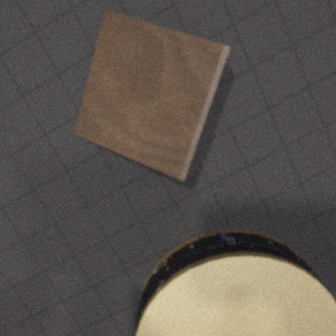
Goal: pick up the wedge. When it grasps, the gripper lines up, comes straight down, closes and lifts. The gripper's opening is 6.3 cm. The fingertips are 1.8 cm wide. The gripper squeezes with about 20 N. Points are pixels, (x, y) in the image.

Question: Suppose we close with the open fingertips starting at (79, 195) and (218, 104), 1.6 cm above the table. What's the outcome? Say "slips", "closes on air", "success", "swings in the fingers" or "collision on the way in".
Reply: collision on the way in
